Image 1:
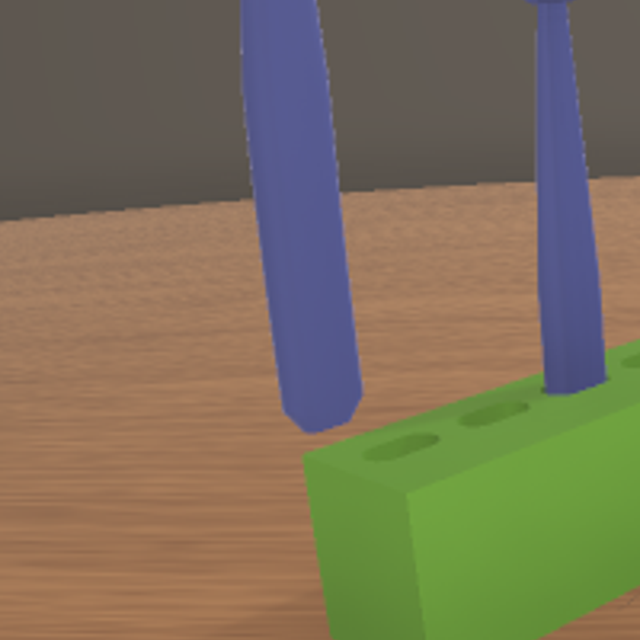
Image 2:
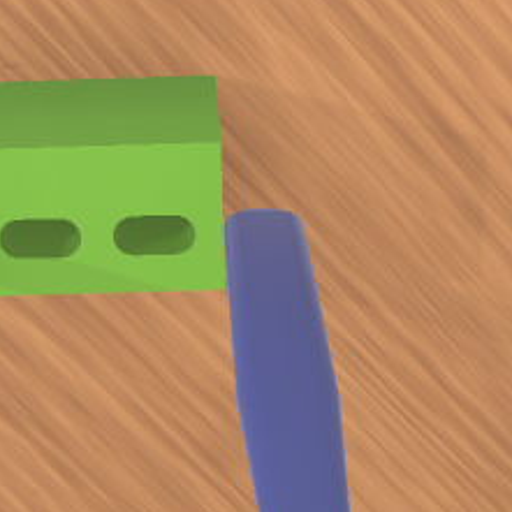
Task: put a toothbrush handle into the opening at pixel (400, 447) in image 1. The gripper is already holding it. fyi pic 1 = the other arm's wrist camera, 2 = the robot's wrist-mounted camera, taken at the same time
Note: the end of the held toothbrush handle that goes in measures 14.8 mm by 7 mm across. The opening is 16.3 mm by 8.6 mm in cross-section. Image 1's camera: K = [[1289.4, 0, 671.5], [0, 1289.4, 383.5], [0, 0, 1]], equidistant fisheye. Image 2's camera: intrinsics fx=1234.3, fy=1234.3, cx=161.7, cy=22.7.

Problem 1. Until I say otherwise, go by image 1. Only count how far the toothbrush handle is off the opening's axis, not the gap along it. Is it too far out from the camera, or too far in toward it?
Too far in toward the camera, 18.7 mm.
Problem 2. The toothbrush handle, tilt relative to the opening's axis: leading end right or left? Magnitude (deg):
0.6 degrees right
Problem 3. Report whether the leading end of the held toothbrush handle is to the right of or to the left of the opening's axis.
Left
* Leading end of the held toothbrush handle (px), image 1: (326, 425)
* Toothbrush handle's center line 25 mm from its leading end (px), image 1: (306, 276)
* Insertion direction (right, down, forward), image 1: [0.05, 0.95, 0.30]
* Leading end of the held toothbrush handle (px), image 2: (262, 218)
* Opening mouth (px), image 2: (154, 235)
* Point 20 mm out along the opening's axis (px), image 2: (152, 286)
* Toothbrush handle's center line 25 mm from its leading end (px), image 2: (272, 289)
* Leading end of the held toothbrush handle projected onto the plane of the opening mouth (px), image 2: (258, 191)
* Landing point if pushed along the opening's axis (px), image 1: (336, 492)
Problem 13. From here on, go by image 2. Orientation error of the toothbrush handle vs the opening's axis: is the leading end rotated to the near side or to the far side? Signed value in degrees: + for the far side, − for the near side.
-1.0
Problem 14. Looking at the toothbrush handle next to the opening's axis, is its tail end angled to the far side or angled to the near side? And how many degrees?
1.0 degrees to the far side
